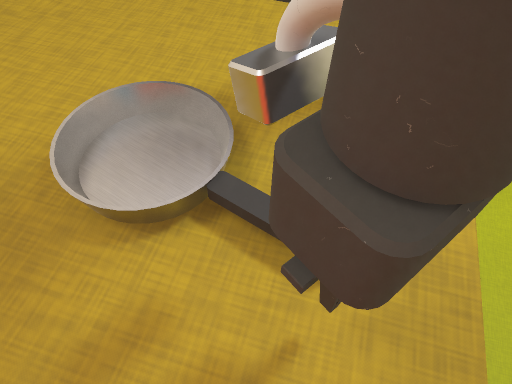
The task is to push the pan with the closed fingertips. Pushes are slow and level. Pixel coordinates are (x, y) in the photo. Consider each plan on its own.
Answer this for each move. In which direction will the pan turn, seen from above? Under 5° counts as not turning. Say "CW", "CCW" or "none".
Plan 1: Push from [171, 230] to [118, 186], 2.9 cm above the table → CW
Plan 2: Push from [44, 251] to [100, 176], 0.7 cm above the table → CW
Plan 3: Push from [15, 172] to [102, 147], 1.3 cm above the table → CW
